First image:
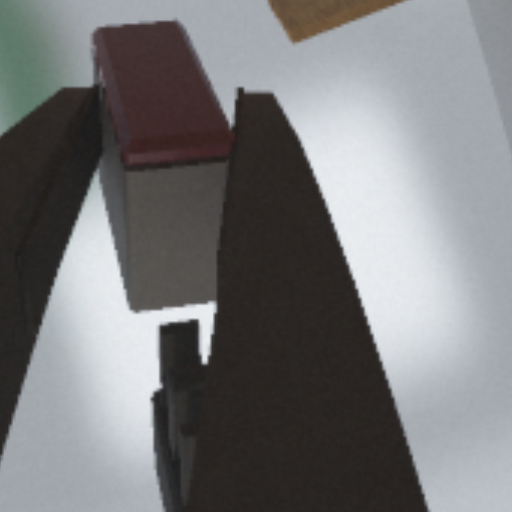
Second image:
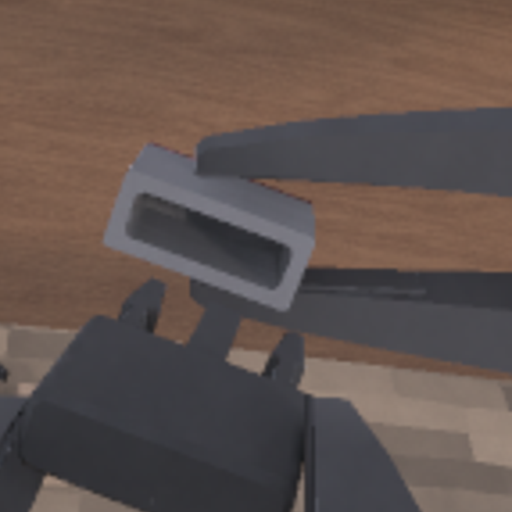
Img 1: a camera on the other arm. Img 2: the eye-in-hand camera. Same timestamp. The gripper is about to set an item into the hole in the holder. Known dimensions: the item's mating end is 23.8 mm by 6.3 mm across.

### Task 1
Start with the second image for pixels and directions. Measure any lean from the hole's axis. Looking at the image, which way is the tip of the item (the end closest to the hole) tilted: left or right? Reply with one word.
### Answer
right

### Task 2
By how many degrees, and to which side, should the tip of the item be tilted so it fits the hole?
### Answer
5° to the left

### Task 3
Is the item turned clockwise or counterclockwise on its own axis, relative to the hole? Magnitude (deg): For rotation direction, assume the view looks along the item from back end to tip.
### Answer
Counterclockwise, 1°

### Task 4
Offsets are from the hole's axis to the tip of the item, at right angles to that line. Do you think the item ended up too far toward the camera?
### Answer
No

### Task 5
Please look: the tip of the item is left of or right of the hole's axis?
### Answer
Right

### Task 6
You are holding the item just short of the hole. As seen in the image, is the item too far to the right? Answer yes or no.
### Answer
Yes

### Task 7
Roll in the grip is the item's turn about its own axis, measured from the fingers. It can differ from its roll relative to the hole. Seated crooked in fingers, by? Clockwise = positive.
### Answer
+20°

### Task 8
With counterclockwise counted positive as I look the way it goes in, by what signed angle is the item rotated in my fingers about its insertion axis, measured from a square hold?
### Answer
-20°
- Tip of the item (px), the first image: [190, 375]
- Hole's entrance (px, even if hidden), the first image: [158, 231]
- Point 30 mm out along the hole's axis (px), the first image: [161, 383]
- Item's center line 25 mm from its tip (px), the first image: [191, 466]
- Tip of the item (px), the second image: [219, 327]
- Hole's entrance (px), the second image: [208, 241]
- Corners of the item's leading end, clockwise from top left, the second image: [150, 276], [304, 335], [287, 377], [135, 319]
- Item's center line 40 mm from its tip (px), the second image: [156, 465]
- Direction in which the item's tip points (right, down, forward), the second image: [0.16, -0.41, 0.90]
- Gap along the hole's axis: 23.7 mm
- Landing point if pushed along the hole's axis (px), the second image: [230, 273]
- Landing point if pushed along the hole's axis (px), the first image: [192, 250]

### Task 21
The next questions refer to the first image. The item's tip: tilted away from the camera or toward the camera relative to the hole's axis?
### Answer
Toward

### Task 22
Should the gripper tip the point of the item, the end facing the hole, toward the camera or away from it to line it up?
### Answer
Away from it

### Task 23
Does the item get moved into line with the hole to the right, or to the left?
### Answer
left

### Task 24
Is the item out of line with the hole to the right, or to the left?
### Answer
right
